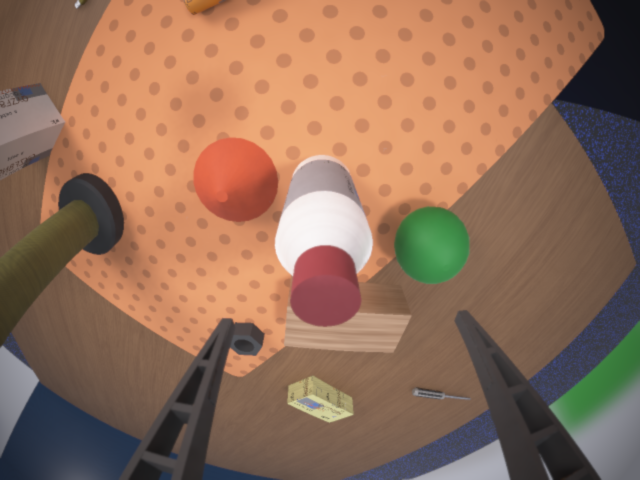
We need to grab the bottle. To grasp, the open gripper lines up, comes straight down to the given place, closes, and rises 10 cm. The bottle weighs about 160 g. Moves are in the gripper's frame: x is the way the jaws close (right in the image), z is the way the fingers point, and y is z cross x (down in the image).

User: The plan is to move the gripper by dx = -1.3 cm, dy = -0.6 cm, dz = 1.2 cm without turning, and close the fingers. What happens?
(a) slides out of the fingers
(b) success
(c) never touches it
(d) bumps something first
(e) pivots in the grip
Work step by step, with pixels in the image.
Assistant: Open fingertips: (209, 291) and (422, 288)
Their height above the table: 13.7 cm
Way in: clear.
The fingers overlap it by 0.3 cm from their tips.
Width at the pads: 2.7 cm
Once gripped, the pads press on it head-on.
Weight: about 160 g
Center of mass: (322, 215), 0.3 cm horizontally from the middle of where it's gripped
The pads can hold that.
Answer: b

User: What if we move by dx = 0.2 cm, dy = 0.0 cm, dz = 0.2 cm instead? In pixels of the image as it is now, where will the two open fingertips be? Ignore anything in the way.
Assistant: (238, 320) and (457, 312)

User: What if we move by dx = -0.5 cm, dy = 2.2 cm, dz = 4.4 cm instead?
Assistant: (251, 291) and (409, 288)

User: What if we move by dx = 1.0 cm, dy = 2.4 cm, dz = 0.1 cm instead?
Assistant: (268, 359) and (459, 348)

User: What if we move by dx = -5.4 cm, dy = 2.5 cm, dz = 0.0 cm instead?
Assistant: (146, 349) and (323, 362)
